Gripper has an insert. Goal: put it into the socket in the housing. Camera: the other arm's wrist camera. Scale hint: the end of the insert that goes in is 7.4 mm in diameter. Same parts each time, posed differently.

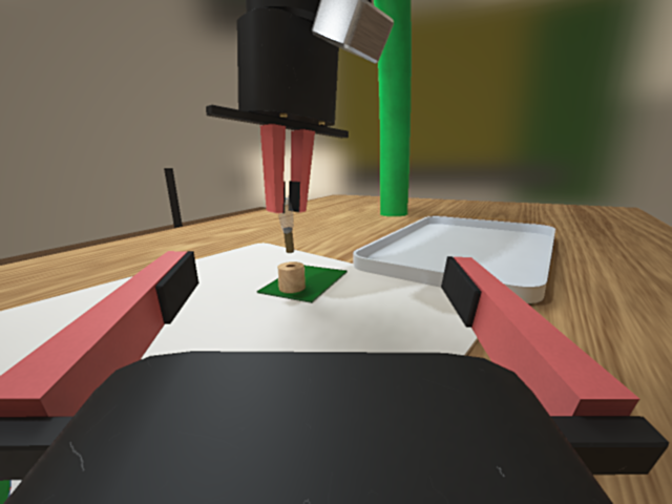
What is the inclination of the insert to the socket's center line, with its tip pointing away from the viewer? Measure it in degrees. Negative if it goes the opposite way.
7
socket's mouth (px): (290, 265)

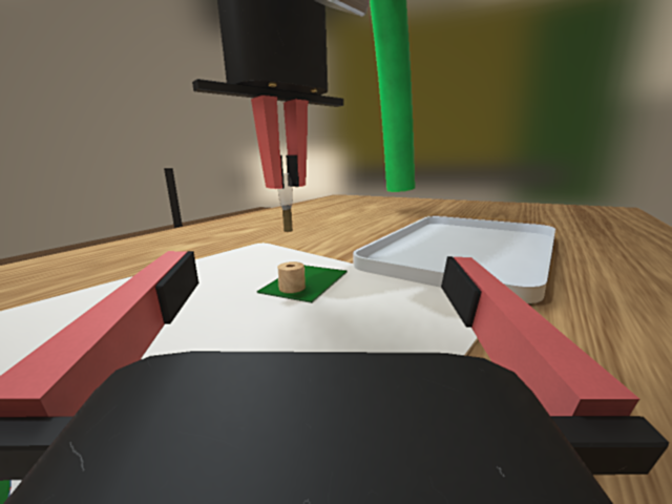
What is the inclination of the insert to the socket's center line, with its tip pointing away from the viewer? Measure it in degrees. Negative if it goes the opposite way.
0
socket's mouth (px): (290, 265)

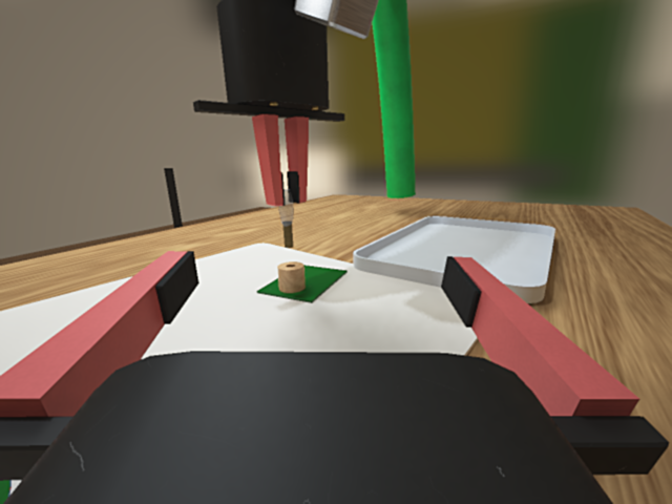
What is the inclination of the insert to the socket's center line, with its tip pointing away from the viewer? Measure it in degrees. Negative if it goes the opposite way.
0
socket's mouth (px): (290, 265)

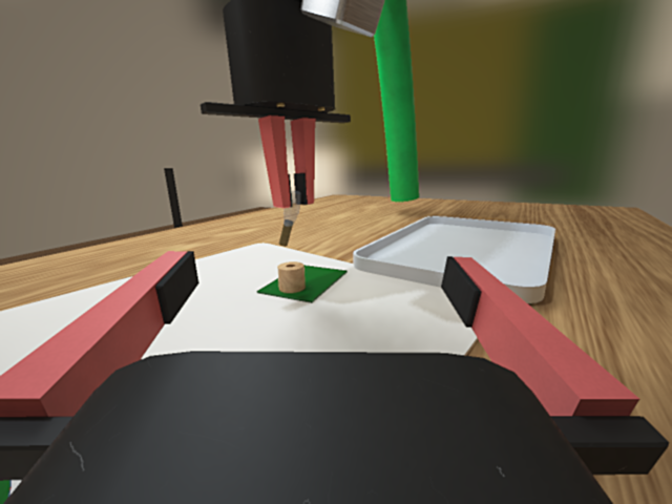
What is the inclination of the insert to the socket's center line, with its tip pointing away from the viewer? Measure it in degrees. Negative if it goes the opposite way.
13
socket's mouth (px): (290, 265)

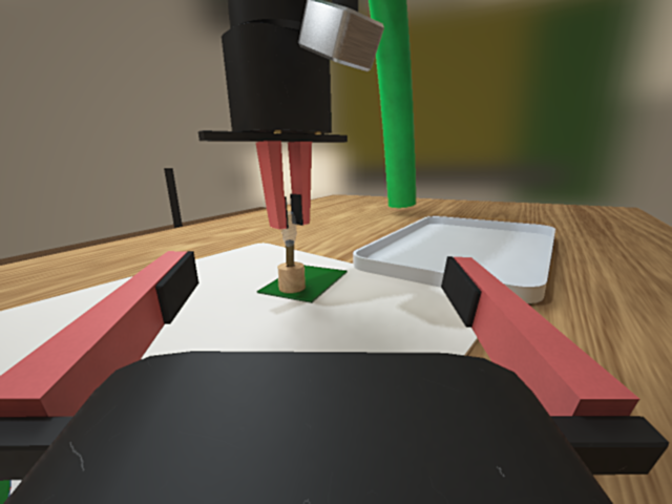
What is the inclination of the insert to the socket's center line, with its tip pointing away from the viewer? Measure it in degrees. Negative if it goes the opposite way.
12
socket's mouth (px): (290, 265)

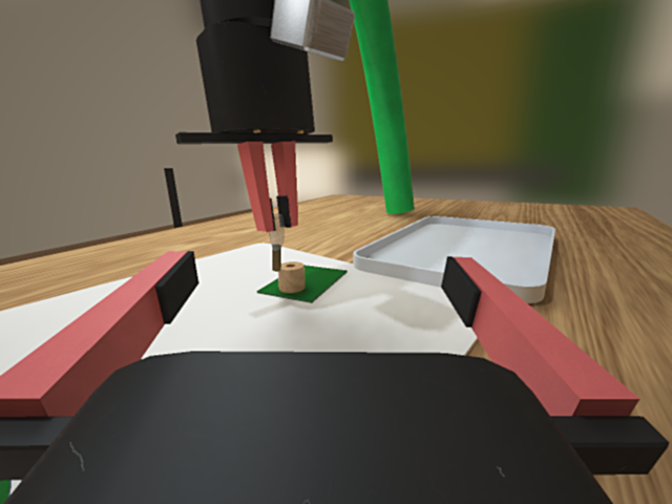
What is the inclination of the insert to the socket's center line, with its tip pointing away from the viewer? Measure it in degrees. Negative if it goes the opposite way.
6
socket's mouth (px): (290, 265)

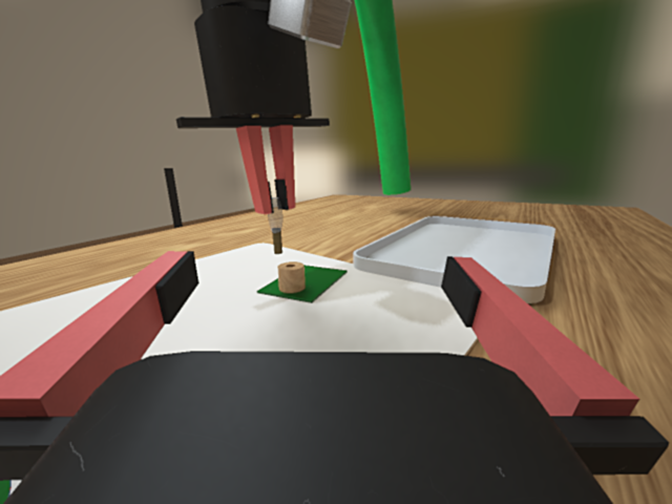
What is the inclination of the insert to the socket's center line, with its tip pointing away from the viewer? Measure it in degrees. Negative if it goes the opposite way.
0
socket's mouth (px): (290, 265)

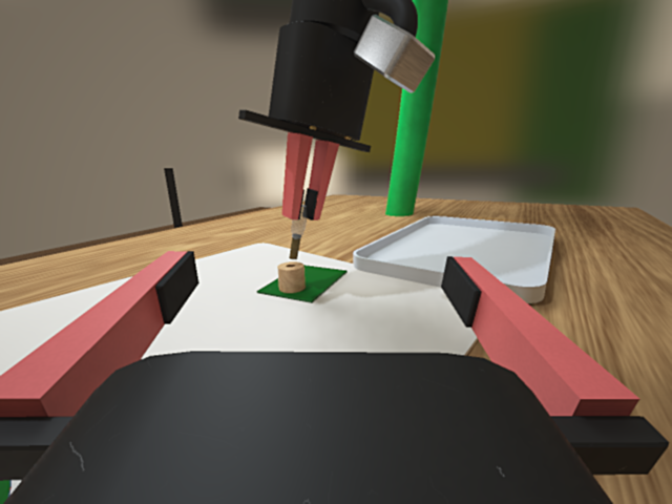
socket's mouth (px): (290, 265)
